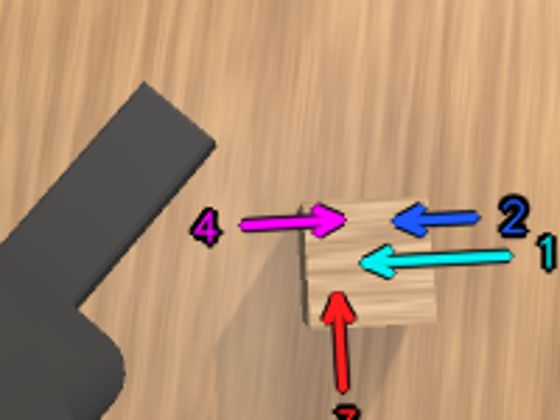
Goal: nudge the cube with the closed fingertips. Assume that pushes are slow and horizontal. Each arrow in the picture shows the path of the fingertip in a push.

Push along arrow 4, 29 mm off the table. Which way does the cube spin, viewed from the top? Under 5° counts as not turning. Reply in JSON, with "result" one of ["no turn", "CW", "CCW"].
{"result": "CW"}
